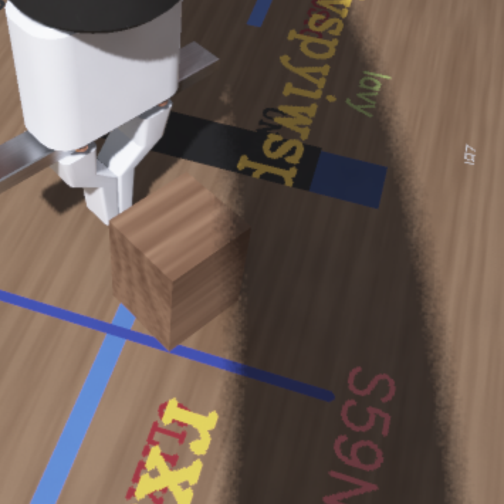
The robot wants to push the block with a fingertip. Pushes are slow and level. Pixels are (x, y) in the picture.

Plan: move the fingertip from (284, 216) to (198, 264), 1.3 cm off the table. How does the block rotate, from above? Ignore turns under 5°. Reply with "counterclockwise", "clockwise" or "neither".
neither
